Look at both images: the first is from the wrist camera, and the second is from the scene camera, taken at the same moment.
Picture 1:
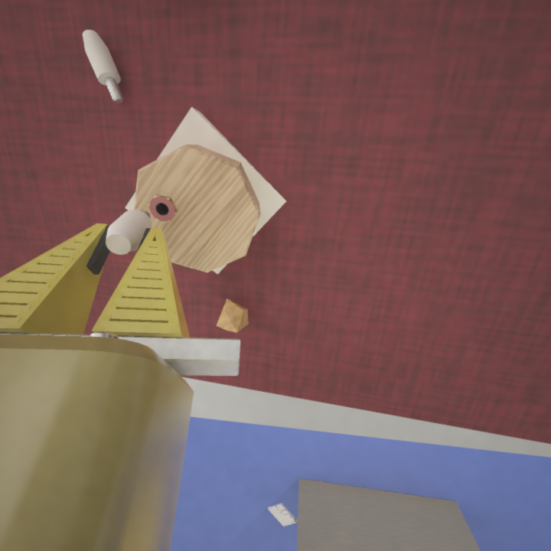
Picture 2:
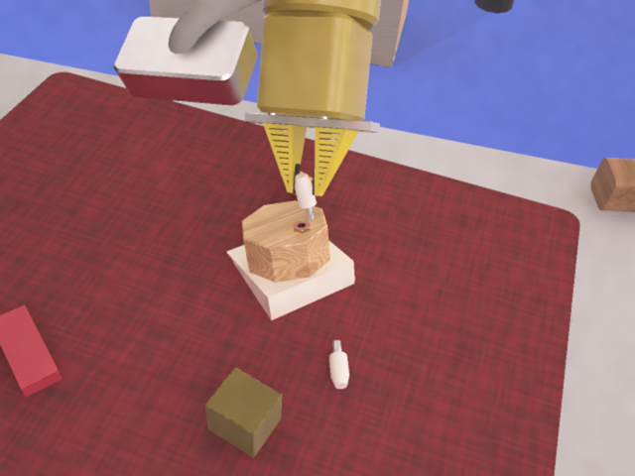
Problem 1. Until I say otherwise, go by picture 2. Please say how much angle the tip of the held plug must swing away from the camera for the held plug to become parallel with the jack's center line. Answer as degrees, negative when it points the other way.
4
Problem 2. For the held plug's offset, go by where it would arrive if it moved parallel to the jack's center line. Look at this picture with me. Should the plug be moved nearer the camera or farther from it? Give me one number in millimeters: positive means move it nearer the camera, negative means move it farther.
-0.9 mm
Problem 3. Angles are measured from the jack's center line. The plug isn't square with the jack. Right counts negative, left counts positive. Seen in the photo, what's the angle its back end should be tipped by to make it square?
-6°
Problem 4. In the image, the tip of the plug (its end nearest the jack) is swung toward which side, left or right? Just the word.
right
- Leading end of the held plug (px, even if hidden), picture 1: (144, 215)
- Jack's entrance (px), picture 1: (162, 209)
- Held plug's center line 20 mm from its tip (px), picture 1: (129, 231)
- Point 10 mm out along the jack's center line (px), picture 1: (154, 215)
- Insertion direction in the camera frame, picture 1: [-0.06, -0.49, 0.87]
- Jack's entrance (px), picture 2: (301, 225)
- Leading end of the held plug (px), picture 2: (310, 219)
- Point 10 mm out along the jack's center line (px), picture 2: (300, 212)
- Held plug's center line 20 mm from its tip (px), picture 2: (304, 192)
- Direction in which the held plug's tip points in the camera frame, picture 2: [0.20, 0.86, 0.48]
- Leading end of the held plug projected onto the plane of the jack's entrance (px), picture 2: (311, 225)
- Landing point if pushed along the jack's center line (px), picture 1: (148, 212)
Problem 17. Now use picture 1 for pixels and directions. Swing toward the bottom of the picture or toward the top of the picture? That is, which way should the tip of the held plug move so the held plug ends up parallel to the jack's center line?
Down
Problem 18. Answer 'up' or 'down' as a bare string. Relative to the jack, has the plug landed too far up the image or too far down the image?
down
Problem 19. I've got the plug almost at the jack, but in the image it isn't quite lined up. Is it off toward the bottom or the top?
bottom
